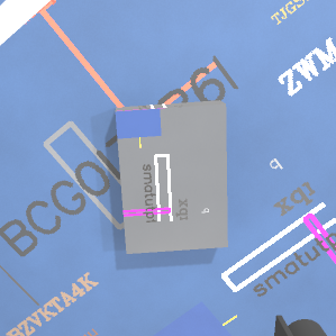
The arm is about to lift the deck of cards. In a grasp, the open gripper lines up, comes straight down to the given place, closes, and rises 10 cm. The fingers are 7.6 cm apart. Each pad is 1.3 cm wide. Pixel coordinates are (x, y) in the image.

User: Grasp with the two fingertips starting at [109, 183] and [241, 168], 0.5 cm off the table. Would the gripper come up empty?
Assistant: No.
